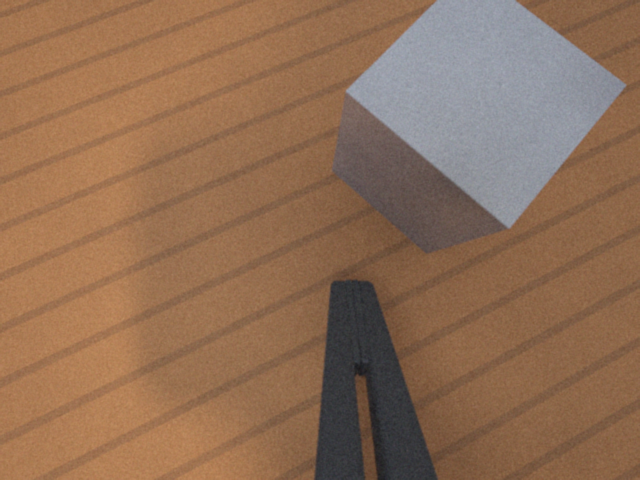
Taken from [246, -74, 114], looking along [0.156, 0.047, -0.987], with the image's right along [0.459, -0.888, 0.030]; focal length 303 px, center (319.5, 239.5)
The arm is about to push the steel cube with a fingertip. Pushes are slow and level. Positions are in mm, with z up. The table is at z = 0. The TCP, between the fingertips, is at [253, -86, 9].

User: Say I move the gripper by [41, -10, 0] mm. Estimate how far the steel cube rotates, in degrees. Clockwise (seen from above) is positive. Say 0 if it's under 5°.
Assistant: -16
